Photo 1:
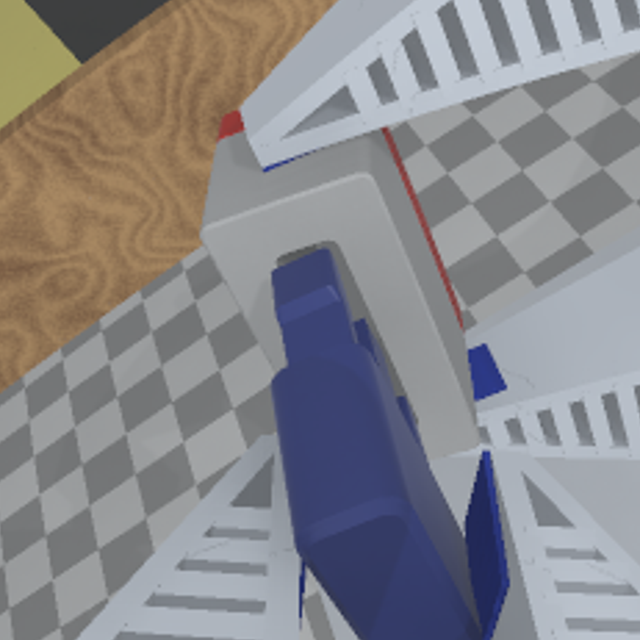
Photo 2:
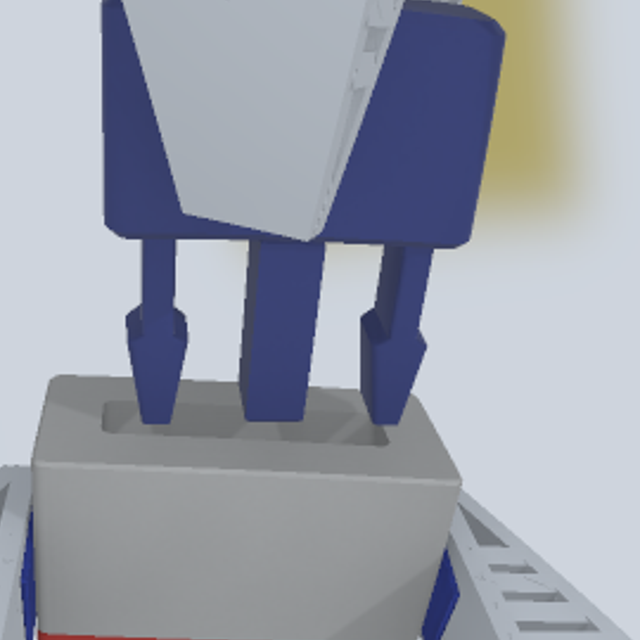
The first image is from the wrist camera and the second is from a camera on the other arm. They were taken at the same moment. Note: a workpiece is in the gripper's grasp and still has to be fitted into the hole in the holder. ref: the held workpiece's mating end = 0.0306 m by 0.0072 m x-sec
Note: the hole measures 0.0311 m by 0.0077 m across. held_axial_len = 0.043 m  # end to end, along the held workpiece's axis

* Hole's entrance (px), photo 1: (352, 347)
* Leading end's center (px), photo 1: (345, 345)
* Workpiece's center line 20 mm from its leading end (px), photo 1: (374, 459)
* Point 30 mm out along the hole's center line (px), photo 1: (356, 531)
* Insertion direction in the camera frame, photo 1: [0.04, -0.72, 0.69]
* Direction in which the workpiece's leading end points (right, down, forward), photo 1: [-0.10, -0.70, 0.70]
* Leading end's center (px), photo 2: (269, 404)
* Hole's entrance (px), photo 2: (246, 422)
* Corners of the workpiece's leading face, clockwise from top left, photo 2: (140, 386), (384, 388), (400, 425), (141, 424)
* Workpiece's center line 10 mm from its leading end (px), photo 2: (278, 323)
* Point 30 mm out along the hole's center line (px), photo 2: (274, 146)
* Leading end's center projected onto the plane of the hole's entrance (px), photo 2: (267, 423)
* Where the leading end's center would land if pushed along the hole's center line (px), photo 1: (345, 333)
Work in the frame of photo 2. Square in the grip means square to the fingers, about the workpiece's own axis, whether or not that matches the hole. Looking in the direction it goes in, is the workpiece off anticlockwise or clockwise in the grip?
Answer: anticlockwise
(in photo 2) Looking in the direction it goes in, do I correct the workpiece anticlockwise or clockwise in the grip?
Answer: clockwise
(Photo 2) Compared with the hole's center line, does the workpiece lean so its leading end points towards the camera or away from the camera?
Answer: Away
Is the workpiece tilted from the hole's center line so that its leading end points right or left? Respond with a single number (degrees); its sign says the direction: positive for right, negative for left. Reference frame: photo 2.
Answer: 1
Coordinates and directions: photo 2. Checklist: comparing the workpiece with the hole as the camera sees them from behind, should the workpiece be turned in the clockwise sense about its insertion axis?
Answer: Yes
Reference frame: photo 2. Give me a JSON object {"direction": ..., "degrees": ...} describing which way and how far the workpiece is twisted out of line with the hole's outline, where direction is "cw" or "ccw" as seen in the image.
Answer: {"direction": "ccw", "degrees": 2}
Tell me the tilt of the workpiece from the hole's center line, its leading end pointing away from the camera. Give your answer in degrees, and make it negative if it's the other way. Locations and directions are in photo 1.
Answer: 1
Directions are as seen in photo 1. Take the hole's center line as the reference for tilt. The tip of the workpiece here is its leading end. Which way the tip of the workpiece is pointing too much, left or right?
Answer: It points too much to the left.
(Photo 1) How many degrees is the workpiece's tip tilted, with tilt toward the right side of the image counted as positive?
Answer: -8°
